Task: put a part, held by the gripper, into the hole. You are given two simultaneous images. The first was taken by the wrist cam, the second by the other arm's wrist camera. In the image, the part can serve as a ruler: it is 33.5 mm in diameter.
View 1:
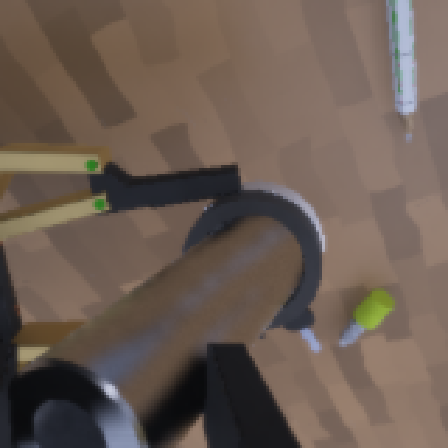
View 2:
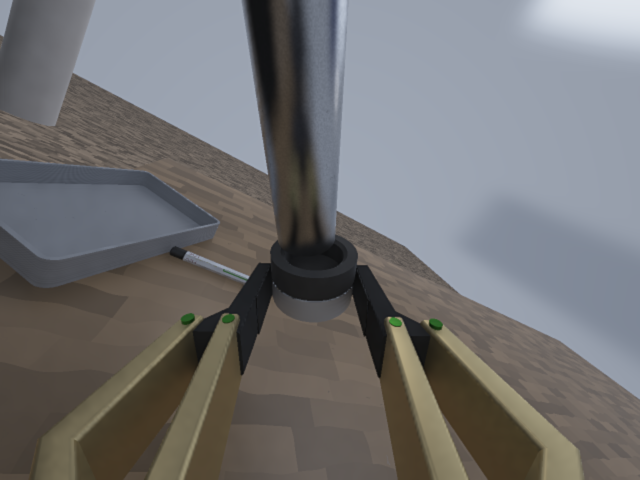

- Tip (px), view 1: x=255, y=260
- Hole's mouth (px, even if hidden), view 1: x=249, y=267
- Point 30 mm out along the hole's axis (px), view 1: x=238, y=300
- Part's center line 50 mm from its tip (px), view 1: x=201, y=313
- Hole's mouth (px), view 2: x=314, y=250
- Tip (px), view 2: x=306, y=236
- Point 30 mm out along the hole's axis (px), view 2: x=316, y=201
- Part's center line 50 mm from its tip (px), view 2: x=302, y=150
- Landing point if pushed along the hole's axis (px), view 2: x=306, y=246
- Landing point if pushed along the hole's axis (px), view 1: x=257, y=254
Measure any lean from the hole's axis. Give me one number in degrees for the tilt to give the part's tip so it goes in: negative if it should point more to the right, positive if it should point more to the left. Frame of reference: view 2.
+3°
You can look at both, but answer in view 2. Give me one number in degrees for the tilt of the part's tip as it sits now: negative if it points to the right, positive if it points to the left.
-3°
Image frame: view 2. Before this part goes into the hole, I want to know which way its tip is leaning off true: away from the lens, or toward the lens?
Away from the lens
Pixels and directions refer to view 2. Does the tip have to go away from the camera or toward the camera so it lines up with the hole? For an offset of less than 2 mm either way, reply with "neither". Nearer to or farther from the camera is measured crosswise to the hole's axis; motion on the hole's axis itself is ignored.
Toward
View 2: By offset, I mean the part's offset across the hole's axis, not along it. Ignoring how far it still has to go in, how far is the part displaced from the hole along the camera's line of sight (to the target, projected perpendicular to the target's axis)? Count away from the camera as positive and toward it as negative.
+3.7 mm
